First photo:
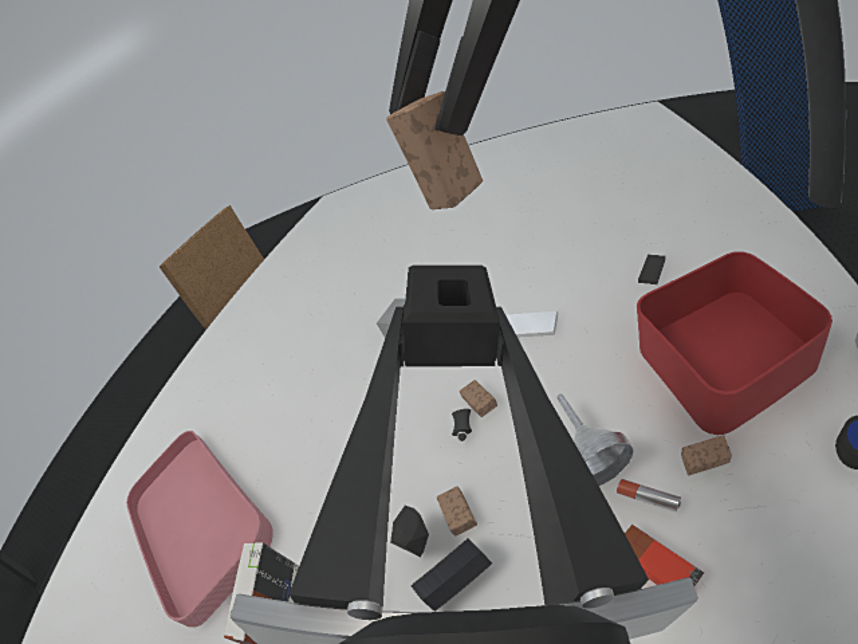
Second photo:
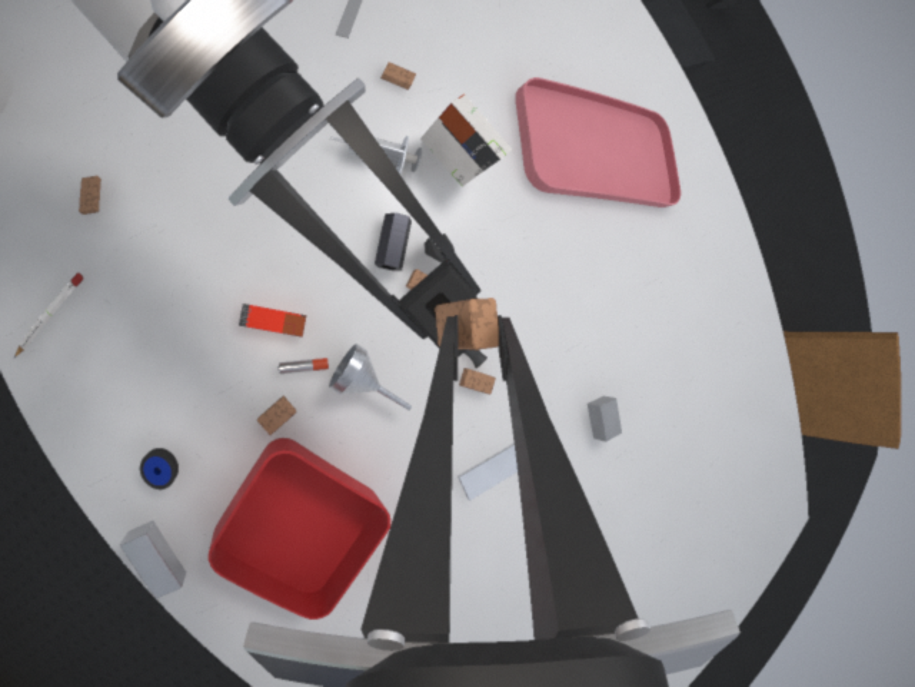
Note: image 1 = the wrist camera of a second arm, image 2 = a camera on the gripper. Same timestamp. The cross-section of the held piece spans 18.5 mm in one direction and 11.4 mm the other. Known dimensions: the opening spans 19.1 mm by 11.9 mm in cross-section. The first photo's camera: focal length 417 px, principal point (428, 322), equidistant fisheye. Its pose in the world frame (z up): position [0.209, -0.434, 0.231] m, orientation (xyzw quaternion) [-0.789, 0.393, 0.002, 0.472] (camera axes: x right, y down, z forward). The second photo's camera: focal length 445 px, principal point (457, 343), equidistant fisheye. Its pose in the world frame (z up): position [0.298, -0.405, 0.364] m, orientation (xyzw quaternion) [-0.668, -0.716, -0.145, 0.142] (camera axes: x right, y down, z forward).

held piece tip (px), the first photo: (457, 195)
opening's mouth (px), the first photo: (453, 292)
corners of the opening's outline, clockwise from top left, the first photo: (437, 279), (467, 279), (471, 305), (438, 305)
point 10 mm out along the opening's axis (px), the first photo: (454, 268)
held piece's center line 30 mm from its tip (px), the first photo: (418, 110)
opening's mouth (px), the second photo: (444, 311)
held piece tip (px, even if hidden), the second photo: (448, 325)
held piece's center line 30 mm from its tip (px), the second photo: (482, 323)
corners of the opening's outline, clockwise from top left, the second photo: (423, 305), (441, 290), (464, 317), (447, 332)
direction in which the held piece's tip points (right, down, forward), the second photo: [-0.43, -0.01, 0.90]
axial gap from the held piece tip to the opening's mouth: 39 mm
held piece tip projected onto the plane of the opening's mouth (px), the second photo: (439, 305)
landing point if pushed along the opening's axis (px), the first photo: (454, 297)

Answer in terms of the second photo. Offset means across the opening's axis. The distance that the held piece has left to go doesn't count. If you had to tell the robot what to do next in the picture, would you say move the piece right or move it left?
I'd say move it right.

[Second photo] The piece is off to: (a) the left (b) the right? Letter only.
a

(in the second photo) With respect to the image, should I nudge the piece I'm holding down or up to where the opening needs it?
down

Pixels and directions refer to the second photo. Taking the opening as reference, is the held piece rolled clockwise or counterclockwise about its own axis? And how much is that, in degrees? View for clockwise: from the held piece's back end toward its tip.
clockwise, 39°

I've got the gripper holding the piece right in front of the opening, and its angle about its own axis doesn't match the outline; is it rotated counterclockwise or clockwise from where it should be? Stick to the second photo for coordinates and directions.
It's rotated 39° clockwise from where it should be.

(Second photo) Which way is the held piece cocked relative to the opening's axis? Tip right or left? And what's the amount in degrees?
left, 17°

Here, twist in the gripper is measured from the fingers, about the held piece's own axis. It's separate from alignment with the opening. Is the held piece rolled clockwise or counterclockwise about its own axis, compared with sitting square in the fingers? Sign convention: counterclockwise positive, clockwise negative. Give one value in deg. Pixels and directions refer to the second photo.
6

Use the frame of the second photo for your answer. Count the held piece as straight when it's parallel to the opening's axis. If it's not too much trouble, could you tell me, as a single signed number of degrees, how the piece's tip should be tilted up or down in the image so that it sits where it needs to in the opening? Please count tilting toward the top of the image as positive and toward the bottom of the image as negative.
+16°

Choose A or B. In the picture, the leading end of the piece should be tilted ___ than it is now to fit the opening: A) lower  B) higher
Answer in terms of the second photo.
B
